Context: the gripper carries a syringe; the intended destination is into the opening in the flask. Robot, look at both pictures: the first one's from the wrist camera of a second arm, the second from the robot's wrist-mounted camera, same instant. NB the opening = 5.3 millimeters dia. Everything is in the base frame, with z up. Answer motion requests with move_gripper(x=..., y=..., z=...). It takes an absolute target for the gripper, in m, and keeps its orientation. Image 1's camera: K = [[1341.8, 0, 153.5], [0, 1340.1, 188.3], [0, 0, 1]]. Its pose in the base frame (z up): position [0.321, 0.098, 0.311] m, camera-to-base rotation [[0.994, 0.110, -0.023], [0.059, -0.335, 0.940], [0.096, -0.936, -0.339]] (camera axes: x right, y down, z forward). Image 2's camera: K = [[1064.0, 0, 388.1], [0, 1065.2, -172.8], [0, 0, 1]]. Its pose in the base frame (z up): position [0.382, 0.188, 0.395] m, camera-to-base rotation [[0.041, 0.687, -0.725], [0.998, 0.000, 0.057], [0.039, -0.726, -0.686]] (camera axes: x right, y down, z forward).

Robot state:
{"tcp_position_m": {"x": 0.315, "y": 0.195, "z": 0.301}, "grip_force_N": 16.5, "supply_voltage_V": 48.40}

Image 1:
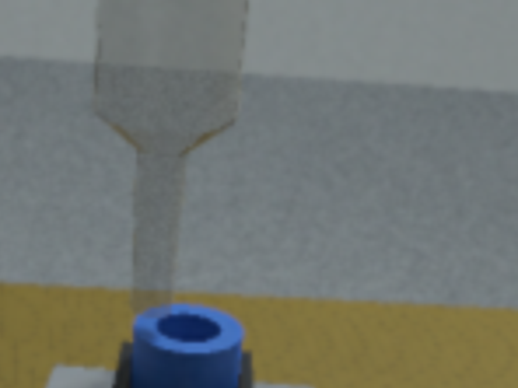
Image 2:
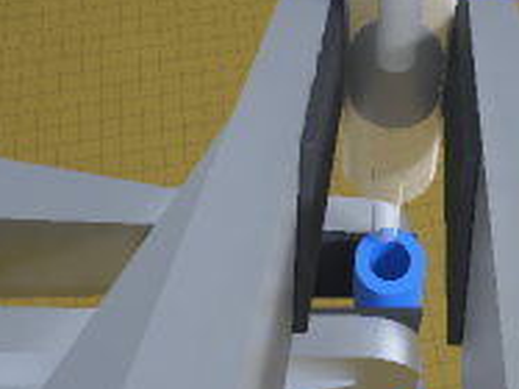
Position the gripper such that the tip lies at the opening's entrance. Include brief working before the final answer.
Now at {"x": 0.315, "y": 0.195, "z": 0.301}
Move by {"x": 0.003, "y": 0.001, "z": -0.001}
x: 0.315 + 0.003 = 0.318
y: 0.195 + 0.001 = 0.196
z: 0.301 - 0.001 = 0.300
Answer: move_gripper(x=0.318, y=0.196, z=0.300)
